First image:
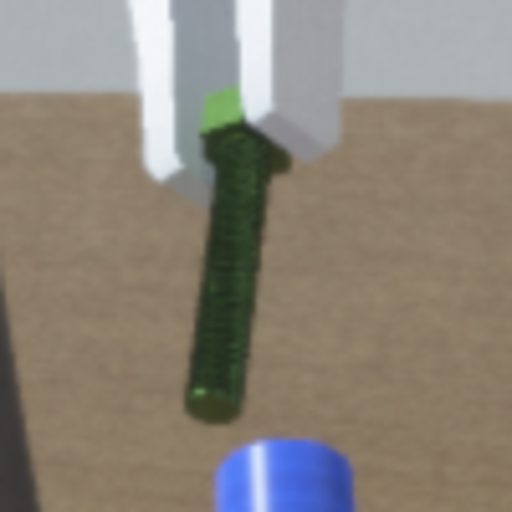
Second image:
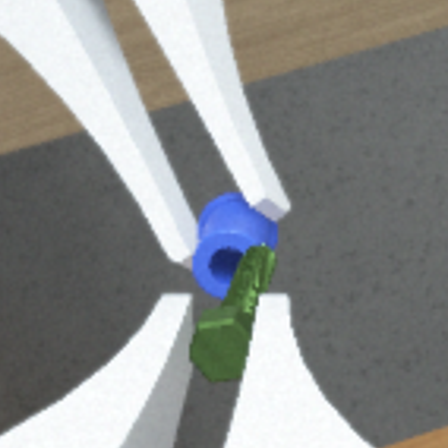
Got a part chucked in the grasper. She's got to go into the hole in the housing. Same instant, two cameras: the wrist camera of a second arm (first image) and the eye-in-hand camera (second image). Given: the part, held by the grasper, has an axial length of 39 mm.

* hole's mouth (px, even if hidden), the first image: (285, 472)
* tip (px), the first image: (212, 410)
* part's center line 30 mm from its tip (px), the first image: (243, 173)
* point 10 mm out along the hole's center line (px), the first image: (280, 385)
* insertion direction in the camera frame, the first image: [0.10, 0.87, -0.49]
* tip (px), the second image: (260, 259)
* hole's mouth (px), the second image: (228, 265)
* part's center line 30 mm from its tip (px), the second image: (231, 328)
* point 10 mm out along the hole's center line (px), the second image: (224, 280)
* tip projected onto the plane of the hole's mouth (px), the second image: (262, 247)
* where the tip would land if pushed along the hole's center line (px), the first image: (215, 484)

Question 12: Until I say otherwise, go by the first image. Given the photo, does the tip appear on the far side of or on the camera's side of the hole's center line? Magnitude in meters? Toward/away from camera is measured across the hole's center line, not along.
far side, 0.0017 m

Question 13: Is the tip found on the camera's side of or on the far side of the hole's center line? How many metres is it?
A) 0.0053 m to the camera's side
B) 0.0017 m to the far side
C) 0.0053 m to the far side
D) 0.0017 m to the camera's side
B

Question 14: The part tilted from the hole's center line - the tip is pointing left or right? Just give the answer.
left

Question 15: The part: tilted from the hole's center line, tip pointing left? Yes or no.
yes
